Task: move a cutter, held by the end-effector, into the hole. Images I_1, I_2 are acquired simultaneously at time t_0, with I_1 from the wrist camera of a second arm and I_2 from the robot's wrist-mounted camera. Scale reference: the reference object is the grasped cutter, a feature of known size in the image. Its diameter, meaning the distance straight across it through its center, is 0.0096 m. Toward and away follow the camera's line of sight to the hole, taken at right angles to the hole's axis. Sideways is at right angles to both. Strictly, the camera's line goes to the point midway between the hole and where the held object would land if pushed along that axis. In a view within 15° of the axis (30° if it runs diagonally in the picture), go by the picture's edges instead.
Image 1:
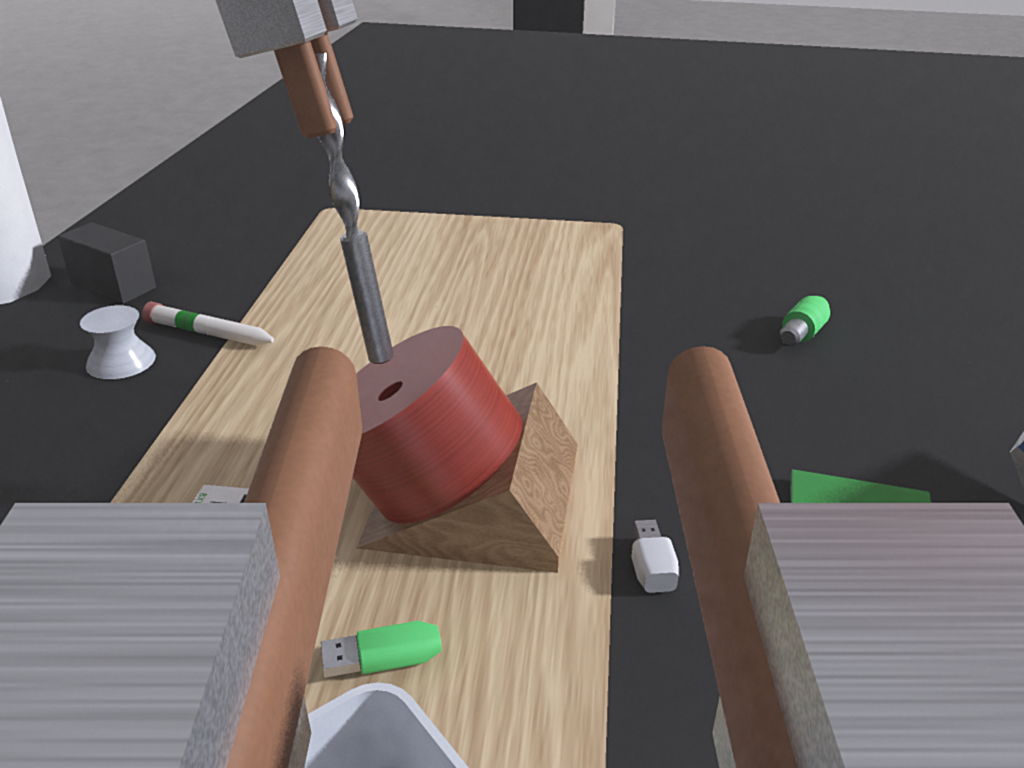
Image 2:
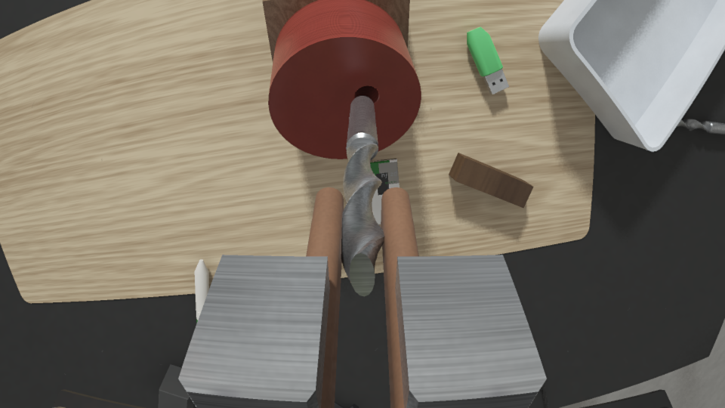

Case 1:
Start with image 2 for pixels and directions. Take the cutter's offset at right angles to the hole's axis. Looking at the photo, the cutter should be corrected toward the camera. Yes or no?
No

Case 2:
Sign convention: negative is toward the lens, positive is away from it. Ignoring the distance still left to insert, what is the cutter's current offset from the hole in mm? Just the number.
-4

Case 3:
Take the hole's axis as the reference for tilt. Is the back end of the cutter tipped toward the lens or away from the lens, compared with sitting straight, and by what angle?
Toward the lens, 23°

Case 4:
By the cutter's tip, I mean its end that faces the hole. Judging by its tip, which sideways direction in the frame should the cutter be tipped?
Left

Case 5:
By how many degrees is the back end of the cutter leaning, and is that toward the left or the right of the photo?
2°, toward the left.

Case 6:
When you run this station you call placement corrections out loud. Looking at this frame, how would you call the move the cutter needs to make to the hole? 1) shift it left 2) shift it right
2
